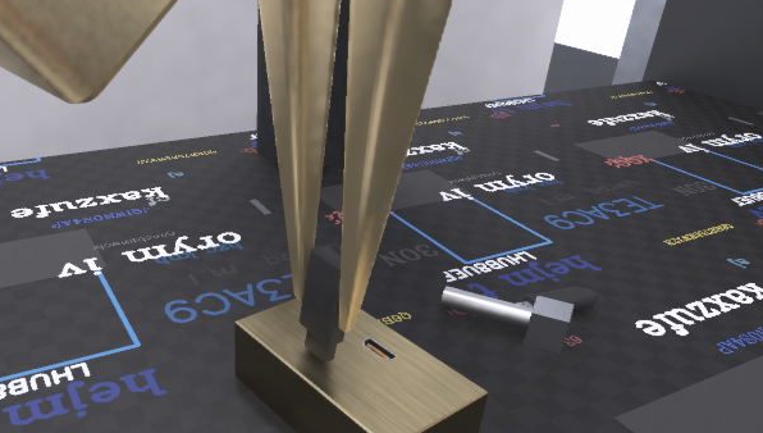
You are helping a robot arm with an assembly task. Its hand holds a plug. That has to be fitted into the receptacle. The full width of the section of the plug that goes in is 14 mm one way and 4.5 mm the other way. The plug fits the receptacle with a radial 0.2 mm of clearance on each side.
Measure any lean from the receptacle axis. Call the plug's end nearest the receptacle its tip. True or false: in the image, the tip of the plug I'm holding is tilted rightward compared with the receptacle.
False

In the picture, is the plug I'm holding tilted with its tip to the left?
Yes

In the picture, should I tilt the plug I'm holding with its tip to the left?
No

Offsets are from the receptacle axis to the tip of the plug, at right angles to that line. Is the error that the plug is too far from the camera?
No

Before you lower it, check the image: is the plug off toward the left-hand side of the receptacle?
Yes

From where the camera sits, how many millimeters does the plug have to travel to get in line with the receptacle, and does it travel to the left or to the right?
23 mm, to the right

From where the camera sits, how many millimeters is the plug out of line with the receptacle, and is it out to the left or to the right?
23 mm, to the left
